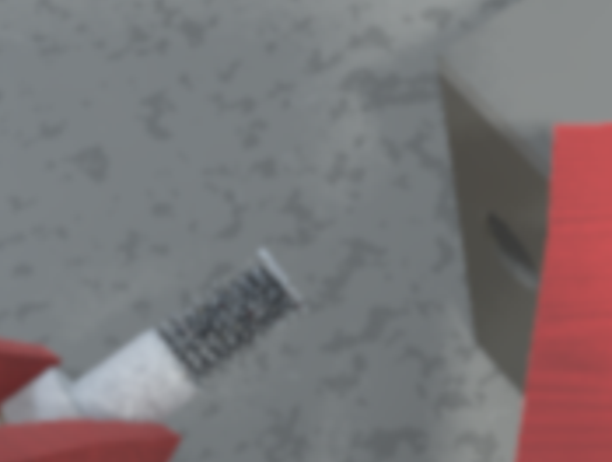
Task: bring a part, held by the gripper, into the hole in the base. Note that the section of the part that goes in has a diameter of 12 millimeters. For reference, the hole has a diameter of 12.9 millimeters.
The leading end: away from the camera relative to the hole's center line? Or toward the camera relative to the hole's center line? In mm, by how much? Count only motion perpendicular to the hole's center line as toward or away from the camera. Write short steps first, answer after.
Leading end at (286, 280), hole at (509, 249)
Gap along the axis ≈ 28.7 mm
Pushed straight in, it lands at (439, 173)
Its miss has a component of 11.8 px away from the camera
Scale that way ≈ 1.81 px/mm
Offset = 11.8 / 1.81 = 6.5 mm
=> Away, 6.5 mm
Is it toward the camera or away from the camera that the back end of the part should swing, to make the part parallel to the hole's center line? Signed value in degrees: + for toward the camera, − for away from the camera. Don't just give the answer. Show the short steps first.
If it were straight, the part would be seen about 81° from end-on
It's seen about 88° from end-on
Its back end leans 88 - 81 = 7° away from the camera, so its leading end points toward the camera
=> 7
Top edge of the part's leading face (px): (263, 249)
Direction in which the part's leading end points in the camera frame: [0.78, -0.59, 0.23]
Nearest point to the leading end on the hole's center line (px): (355, 362)
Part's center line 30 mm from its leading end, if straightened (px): (109, 402)
